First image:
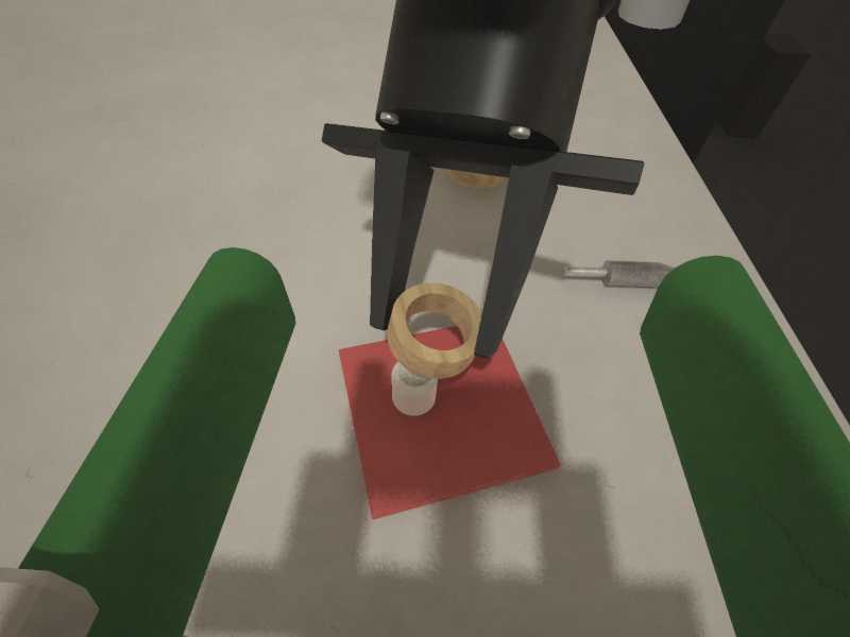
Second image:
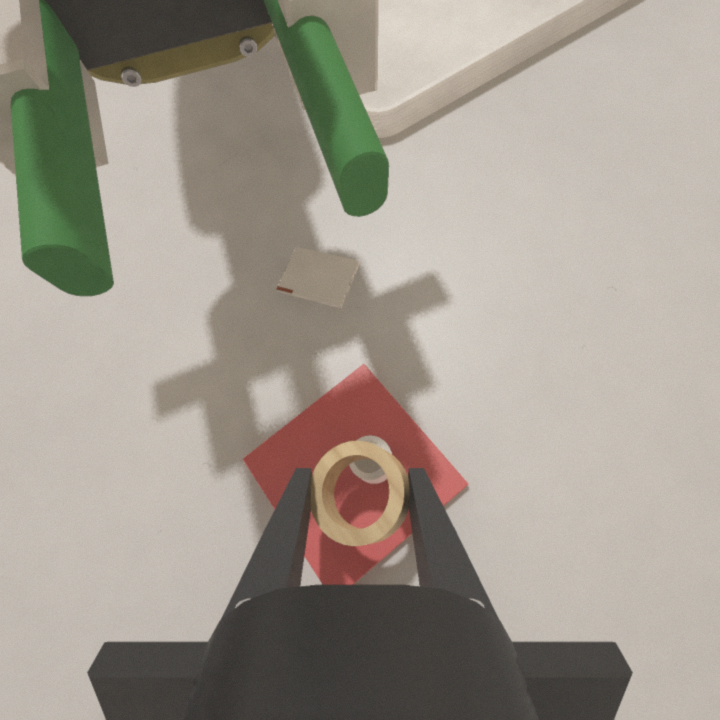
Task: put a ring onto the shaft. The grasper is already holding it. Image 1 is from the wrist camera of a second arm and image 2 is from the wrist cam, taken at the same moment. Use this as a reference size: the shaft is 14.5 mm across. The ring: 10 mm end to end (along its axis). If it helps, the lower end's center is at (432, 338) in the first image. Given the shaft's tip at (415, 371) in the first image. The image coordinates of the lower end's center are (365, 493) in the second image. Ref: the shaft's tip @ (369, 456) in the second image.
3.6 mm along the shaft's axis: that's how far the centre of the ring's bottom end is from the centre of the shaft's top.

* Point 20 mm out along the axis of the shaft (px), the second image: (360, 446)

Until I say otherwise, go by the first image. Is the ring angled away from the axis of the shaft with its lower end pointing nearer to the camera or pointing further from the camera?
Further

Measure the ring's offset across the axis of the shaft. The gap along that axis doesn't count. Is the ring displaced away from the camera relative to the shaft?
Yes

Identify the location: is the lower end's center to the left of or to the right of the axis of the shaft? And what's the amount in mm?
5 mm right

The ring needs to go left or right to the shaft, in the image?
Left
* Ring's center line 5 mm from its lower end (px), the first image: (435, 329)
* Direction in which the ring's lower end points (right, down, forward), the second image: [0.31, 0.34, 0.89]
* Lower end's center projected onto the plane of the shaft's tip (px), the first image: (431, 344)
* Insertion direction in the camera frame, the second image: [0.14, 0.36, 0.92]
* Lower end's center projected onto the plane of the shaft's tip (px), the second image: (366, 493)
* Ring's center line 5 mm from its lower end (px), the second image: (360, 492)
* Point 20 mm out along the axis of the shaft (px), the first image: (416, 333)
